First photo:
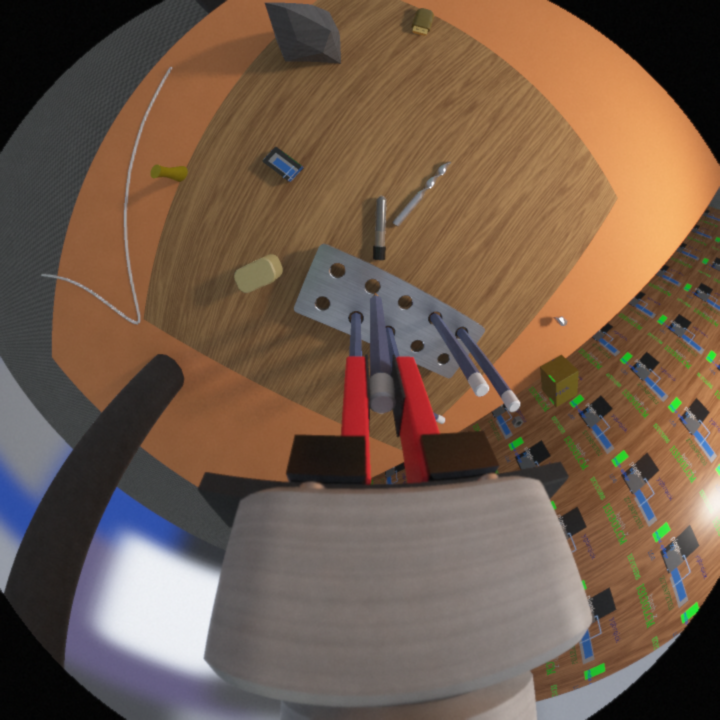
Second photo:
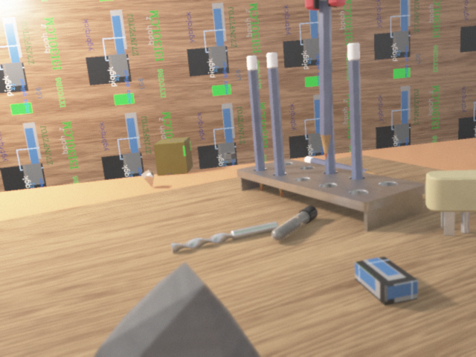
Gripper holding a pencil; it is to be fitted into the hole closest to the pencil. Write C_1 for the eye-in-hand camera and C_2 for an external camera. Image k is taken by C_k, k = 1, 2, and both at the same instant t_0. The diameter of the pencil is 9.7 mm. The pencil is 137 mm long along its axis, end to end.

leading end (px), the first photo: [375, 293]
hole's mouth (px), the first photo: [372, 286]
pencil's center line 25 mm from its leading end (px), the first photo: [376, 302]
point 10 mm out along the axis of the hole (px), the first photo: [373, 289]
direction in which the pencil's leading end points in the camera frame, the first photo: [0.05, -0.54, 0.84]
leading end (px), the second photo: [325, 159]
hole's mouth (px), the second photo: [328, 185]
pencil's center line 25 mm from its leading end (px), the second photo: [325, 129]
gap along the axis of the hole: 22.5 mm
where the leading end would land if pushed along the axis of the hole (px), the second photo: [327, 185]
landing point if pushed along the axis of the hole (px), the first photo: [373, 286]

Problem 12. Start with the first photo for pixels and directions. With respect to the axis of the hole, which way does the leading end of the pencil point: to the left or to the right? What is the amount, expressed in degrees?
2.6° right

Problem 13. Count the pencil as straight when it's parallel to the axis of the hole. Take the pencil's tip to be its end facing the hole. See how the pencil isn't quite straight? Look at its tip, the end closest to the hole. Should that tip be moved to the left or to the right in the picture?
Left
